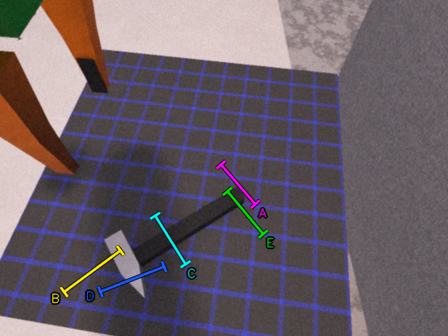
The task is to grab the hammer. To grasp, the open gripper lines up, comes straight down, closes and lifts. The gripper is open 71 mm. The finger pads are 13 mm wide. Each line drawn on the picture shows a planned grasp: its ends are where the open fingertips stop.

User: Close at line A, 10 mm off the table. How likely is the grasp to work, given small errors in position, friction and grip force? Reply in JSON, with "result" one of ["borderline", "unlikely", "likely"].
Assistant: {"result": "unlikely"}
